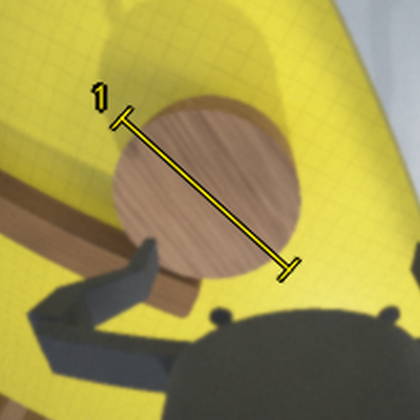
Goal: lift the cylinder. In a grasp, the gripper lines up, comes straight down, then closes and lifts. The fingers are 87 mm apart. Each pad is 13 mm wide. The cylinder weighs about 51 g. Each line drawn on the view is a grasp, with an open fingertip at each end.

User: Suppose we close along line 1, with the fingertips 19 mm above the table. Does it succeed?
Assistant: Yes
